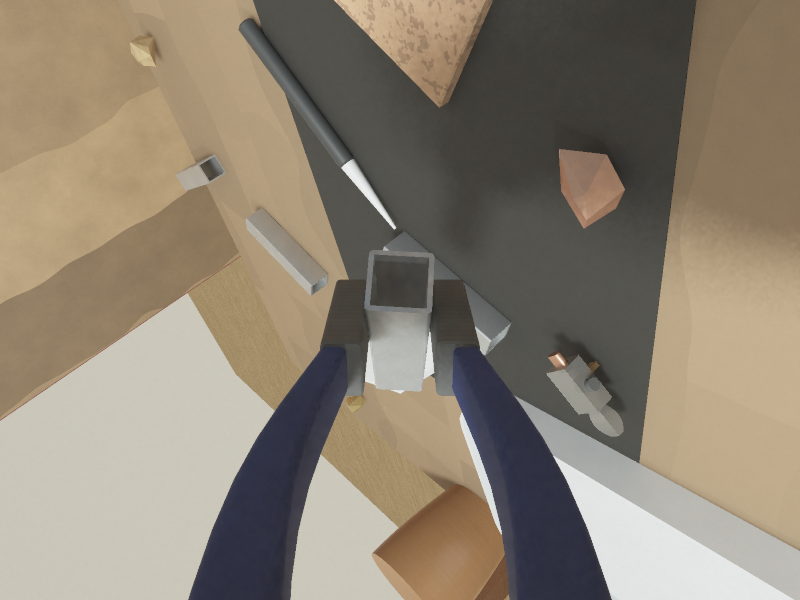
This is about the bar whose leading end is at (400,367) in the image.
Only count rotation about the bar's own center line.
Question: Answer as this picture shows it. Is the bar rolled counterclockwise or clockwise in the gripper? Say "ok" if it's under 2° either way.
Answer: Clockwise
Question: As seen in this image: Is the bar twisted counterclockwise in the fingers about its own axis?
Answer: No
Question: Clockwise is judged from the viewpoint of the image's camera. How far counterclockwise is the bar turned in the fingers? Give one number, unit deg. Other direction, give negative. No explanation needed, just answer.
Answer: -3.6
